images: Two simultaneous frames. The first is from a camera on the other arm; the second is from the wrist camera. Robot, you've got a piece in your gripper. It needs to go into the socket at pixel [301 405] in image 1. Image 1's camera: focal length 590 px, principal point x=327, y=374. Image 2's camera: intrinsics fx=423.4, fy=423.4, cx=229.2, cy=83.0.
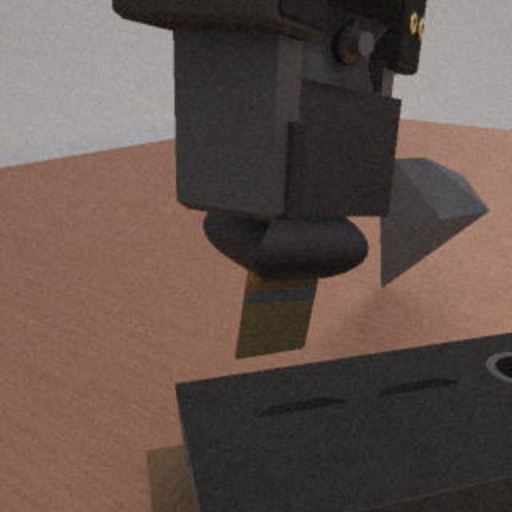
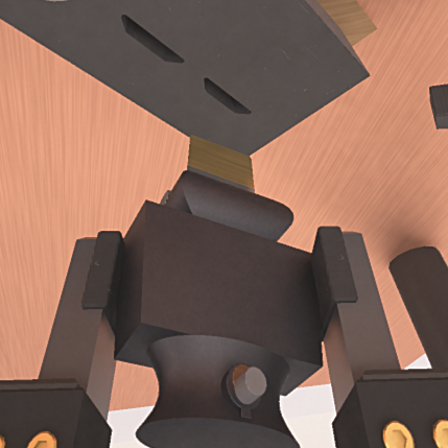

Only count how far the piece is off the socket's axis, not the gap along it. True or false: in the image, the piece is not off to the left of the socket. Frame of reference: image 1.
False
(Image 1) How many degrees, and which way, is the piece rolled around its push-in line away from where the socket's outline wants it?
22° counterclockwise.
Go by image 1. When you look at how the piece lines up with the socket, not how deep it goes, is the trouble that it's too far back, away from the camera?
Yes
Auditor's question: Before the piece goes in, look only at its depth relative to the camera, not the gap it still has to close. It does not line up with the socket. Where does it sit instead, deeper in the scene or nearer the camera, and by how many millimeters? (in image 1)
Deeper in the scene, 8 mm
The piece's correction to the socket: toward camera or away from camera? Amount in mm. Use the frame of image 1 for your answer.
Toward camera, 8 mm.
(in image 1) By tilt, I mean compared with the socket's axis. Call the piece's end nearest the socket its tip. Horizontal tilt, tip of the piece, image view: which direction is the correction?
Right
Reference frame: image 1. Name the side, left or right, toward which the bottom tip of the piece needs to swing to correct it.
right
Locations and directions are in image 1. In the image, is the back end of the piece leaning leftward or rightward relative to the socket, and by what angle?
Rightward, 11°
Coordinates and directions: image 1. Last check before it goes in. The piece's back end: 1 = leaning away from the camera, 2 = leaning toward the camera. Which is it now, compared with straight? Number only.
1
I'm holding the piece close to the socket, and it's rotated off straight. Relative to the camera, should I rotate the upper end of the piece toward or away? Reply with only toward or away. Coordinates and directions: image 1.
toward
